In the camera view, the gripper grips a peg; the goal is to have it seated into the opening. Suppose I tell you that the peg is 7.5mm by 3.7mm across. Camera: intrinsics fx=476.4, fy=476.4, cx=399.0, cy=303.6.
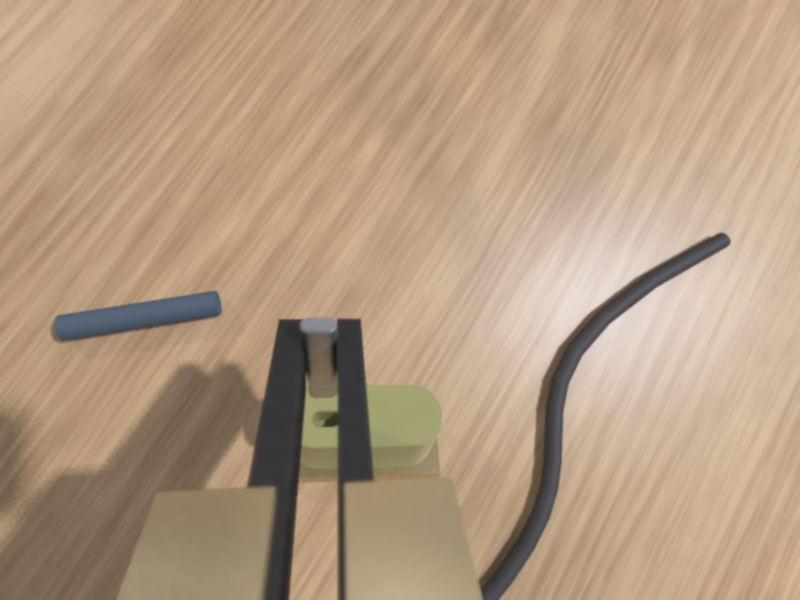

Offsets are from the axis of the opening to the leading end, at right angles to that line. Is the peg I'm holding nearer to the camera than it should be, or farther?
It's farther than it should be.

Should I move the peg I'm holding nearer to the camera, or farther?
I should move it nearer.

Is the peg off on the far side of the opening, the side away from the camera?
Yes
